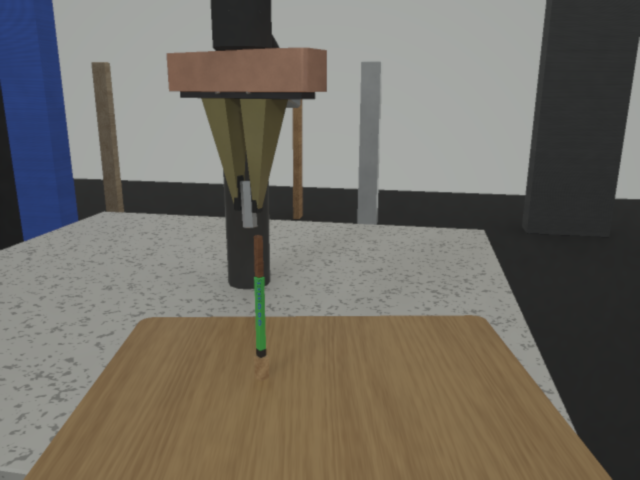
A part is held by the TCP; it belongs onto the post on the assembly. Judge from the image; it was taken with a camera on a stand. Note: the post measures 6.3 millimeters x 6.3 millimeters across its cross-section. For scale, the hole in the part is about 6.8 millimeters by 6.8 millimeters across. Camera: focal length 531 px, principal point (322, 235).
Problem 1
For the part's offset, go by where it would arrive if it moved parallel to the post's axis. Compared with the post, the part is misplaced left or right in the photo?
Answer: Left
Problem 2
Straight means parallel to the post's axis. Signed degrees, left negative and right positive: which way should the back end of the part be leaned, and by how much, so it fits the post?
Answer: +2°
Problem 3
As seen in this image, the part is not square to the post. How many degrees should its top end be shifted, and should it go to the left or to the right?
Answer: 2 degrees, to the right
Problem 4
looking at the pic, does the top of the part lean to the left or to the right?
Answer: left
